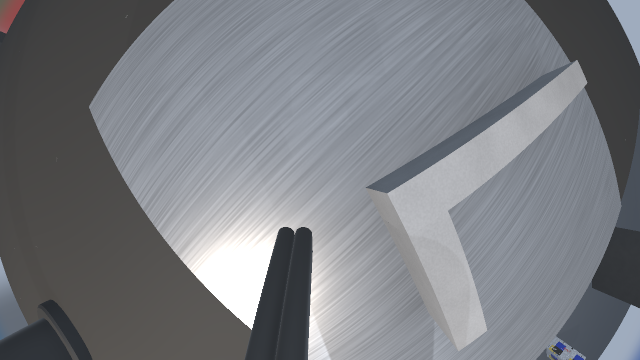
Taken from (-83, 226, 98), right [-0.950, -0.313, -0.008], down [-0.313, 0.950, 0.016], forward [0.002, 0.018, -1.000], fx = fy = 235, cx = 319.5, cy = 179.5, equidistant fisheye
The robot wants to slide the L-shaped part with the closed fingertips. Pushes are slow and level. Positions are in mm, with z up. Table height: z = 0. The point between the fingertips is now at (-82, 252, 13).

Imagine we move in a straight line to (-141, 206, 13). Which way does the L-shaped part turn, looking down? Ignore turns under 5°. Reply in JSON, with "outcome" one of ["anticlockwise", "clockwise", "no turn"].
{"outcome": "no turn"}

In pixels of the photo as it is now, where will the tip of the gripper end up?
(467, 174)

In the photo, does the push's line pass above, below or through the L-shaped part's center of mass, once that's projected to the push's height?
Through it
